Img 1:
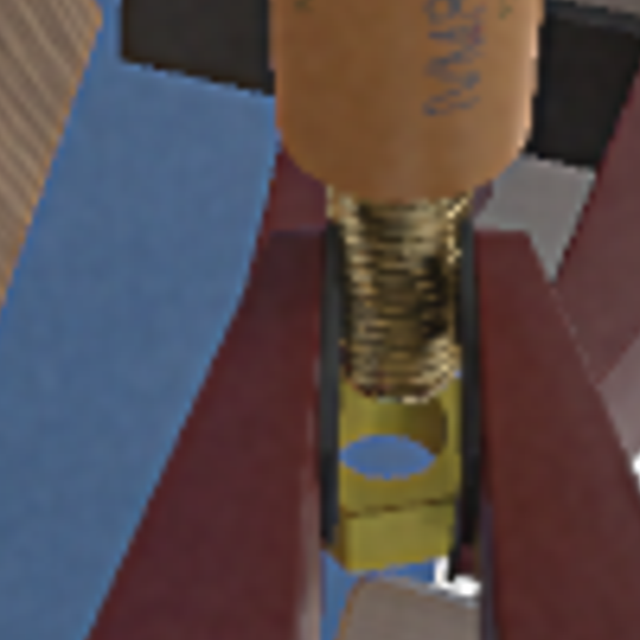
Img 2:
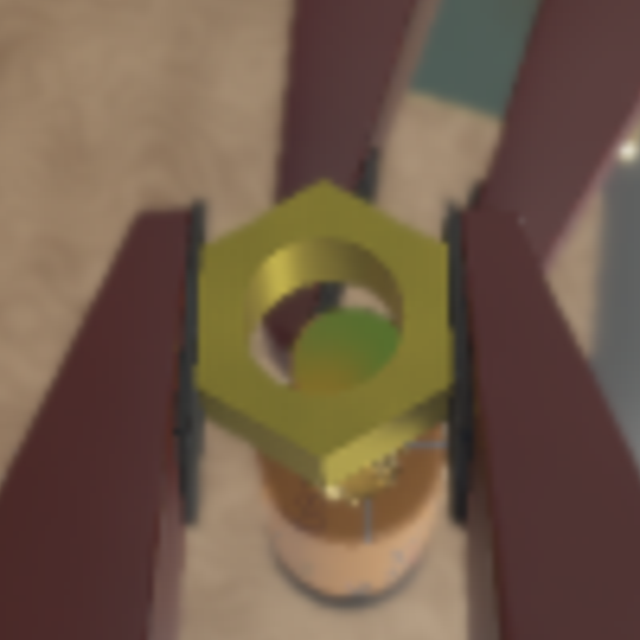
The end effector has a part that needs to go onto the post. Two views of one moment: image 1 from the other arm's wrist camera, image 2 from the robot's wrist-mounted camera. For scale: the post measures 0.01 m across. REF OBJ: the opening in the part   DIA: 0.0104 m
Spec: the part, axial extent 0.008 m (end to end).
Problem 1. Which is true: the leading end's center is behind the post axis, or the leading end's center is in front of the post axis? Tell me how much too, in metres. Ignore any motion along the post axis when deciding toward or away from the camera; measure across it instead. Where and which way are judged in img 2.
In front, 0.004 m
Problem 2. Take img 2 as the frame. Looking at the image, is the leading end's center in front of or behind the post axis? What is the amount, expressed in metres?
In front, 0.004 m
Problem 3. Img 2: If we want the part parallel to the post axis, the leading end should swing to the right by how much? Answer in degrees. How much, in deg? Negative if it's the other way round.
-1
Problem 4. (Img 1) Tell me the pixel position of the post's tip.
(397, 355)
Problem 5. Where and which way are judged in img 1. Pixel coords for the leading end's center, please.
(386, 425)
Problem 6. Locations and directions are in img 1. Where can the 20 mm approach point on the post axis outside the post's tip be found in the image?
(393, 508)
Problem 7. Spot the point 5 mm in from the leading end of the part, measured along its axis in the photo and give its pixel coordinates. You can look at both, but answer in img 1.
(385, 461)
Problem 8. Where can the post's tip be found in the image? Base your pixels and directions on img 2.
(353, 364)
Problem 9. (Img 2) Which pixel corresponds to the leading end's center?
(326, 354)
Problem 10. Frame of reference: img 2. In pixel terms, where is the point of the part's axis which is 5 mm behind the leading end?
(324, 331)
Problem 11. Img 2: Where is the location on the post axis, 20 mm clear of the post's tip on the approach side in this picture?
(355, 272)
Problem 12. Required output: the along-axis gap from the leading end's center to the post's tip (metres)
0.014 m
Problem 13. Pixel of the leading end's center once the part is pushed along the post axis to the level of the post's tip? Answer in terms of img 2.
(327, 413)
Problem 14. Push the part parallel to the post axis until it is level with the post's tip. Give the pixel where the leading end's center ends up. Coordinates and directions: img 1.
(388, 312)
